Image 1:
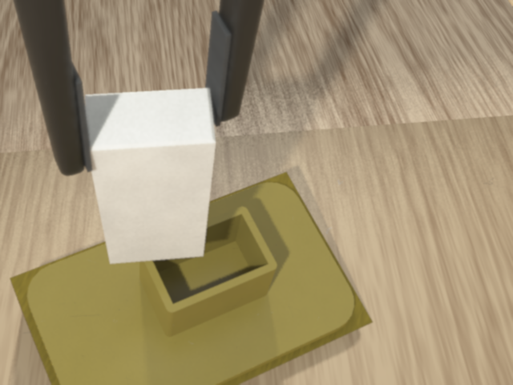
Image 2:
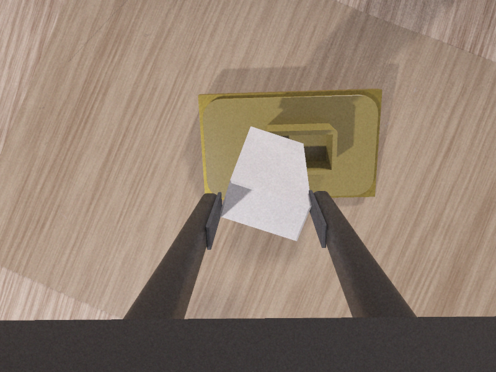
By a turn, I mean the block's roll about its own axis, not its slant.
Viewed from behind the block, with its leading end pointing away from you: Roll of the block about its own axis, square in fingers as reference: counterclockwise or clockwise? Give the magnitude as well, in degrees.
clockwise, 19°

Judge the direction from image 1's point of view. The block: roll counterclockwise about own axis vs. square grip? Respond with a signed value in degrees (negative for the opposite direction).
-19

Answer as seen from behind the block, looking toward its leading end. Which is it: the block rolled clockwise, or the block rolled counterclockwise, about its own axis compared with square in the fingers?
clockwise
